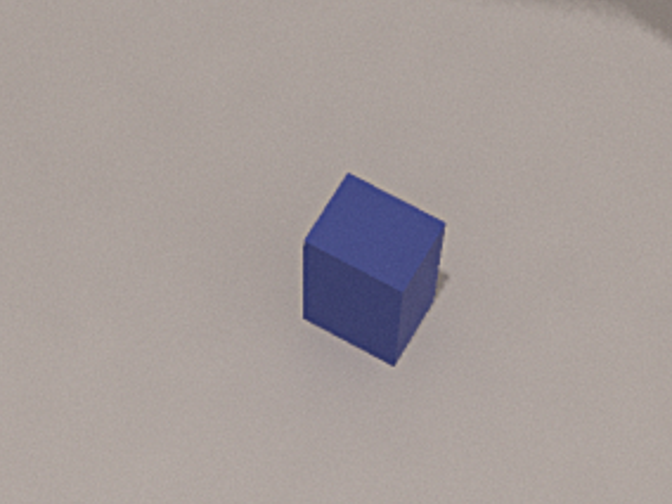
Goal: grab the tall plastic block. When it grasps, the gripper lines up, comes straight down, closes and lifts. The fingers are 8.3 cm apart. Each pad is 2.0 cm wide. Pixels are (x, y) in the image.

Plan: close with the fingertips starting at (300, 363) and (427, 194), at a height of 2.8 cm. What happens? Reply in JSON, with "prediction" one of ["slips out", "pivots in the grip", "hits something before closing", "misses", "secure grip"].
{"prediction": "secure grip"}
